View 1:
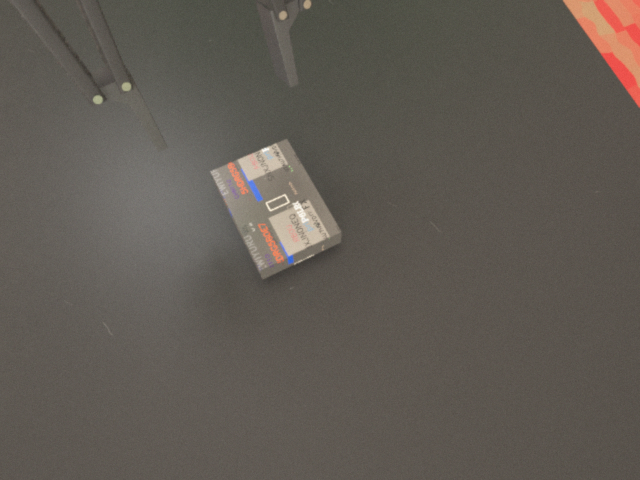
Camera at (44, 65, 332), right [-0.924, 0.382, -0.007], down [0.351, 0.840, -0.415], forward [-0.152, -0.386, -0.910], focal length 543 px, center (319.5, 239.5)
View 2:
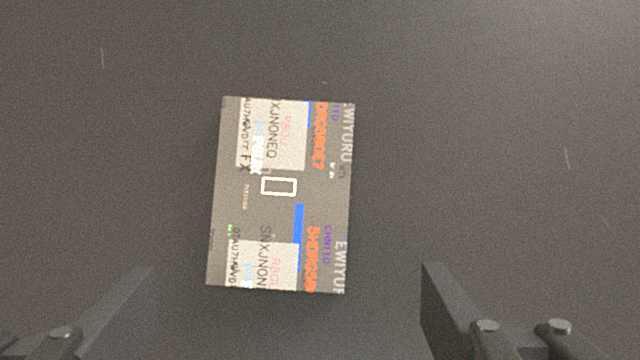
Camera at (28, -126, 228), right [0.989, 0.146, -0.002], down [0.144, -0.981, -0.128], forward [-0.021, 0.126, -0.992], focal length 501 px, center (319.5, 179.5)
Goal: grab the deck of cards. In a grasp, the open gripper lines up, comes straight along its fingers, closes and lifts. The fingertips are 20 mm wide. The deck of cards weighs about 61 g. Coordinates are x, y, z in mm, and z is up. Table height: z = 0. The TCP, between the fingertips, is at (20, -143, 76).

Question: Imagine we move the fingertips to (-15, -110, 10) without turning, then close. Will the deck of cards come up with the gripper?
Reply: No.
